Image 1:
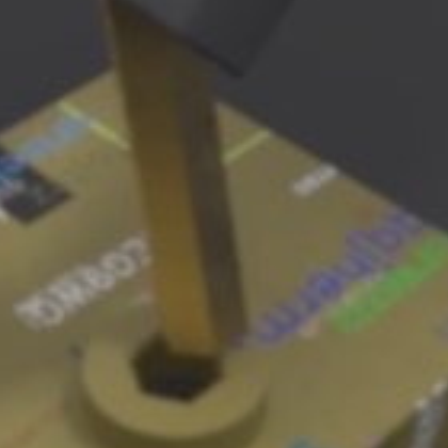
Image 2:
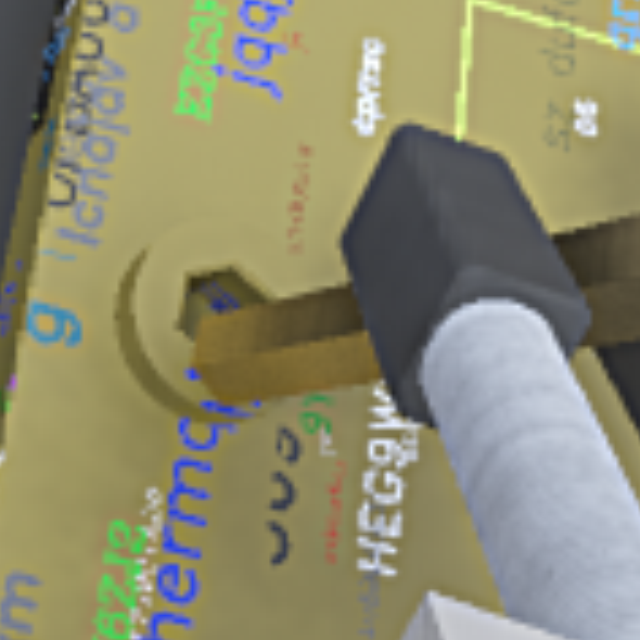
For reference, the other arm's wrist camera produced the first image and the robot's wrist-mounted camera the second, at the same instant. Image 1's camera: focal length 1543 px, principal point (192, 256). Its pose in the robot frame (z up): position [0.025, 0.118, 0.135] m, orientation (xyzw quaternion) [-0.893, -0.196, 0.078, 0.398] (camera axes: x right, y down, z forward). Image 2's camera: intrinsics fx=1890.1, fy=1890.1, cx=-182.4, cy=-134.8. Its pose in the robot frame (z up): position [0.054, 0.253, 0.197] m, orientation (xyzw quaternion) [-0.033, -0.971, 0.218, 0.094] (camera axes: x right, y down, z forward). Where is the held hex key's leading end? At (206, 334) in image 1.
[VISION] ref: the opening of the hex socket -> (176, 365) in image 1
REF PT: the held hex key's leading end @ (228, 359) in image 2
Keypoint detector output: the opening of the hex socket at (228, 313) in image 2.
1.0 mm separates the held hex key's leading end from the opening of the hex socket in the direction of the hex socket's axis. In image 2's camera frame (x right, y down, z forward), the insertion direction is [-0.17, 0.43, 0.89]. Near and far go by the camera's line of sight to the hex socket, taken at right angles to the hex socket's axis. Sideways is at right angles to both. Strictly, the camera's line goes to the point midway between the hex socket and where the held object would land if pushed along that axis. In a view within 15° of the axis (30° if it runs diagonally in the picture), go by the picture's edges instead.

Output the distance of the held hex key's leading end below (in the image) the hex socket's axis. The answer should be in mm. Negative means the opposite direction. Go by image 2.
3.6
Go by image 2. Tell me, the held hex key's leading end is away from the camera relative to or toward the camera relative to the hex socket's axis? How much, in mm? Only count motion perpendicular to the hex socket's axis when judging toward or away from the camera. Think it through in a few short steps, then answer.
Image 2: leading end at (228, 359), hex socket at (228, 313)
Image 1: leading end at (206, 334), hex socket at (176, 365)
Let g be the gap along the axis, d the offset away from image 2's camera, and s the offset downward in image 2
s ≈ 3.6 mm
In image 2 it looks -2.4 mm out along the axis: 0.42 g + 0.91 d - 0.02 s = -2.4
In image 1 it looks 3.3 mm out along the axis: 0.69 g + 0.02 d + 0.72 s = 3.3
Solving: g = 1.1 mm, d = -3.1 mm
=> Toward, 3.1 mm
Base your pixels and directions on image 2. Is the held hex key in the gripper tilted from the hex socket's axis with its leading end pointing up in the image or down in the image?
Up
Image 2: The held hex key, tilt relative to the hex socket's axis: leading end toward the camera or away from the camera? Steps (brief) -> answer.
Leading end at (228, 359)
50 mm back along its center line: (613, 281)
If it were straight, that would be at (473, 223)
The difference has a component of 93.4 px away from the camera
At about 11.61 px/mm, that's 93.4 / 11.61 = 8.0 mm
Its back end leans asin(8.0 / 50) = 9° that way, so its leading end points toward the camera
=> Toward
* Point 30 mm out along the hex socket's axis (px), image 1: (179, 135)
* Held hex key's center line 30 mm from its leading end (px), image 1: (163, 77)
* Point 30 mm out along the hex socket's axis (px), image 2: (356, 235)
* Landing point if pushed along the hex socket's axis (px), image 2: (224, 361)
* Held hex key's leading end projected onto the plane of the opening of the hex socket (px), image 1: (205, 341)
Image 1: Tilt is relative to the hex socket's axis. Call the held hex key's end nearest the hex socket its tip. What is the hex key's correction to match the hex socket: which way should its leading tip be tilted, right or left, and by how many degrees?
Left, 9 degrees
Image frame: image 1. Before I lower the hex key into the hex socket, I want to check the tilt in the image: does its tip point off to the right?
Yes
